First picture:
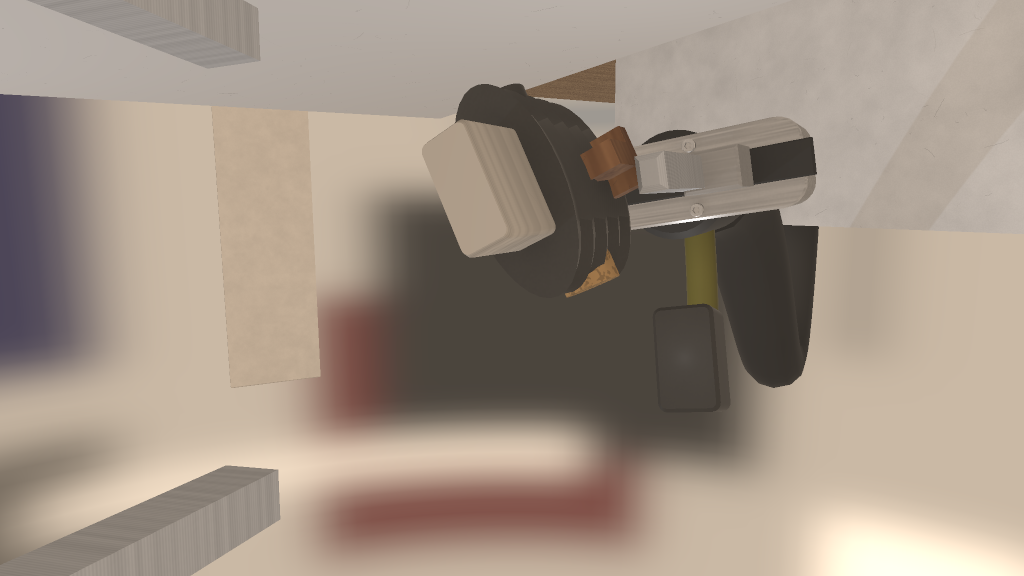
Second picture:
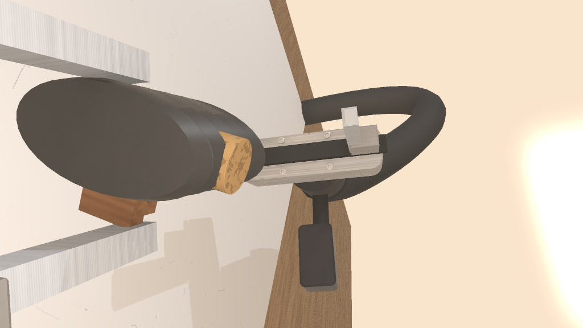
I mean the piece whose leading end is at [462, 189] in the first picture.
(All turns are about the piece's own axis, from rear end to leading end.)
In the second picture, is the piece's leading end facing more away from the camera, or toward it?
Away
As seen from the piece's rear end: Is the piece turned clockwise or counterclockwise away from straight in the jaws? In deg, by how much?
Clockwise, 17°
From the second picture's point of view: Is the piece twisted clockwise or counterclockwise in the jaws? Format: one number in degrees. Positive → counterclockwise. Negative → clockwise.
-17
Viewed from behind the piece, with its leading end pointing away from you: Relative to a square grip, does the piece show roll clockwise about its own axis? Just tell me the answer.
Yes
